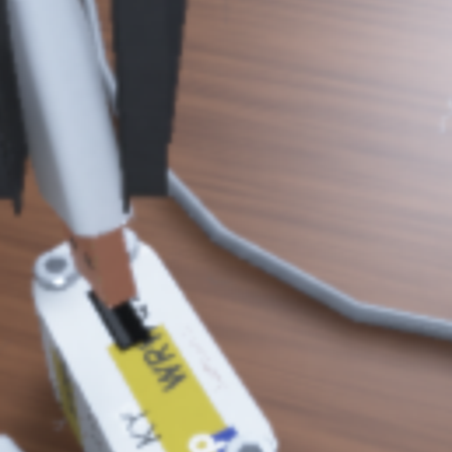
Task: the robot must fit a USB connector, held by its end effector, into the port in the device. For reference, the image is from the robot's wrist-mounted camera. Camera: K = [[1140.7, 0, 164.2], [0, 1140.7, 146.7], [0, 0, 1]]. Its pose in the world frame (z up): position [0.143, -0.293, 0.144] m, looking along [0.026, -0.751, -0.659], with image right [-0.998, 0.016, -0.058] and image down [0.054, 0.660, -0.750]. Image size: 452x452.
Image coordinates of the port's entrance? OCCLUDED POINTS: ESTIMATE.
x=118, y=315
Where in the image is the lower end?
x=106, y=281
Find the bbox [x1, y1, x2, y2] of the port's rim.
[84, 278, 154, 353]
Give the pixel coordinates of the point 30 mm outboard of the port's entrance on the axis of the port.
x=98, y=156
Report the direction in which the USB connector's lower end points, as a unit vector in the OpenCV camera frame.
[0.19, 0.87, 0.46]
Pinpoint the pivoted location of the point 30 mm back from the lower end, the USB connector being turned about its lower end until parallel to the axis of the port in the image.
x=82, y=105
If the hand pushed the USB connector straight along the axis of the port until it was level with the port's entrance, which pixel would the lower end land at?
x=113, y=337
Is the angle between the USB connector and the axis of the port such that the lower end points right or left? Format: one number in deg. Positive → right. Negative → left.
6
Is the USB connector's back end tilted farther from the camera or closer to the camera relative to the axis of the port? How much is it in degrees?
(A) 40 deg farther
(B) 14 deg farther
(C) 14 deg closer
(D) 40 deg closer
B
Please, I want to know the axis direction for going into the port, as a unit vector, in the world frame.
[0.00, 0.00, -1.00]
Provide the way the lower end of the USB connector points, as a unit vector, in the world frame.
[-0.13, 0.23, -0.96]
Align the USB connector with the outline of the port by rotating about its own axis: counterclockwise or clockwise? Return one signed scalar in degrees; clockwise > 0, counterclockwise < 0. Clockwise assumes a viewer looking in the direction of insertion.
2
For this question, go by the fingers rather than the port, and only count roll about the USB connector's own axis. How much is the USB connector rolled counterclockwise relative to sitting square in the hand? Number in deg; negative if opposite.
26
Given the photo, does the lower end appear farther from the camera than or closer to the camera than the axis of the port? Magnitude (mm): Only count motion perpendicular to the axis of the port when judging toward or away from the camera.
closer, 4 mm
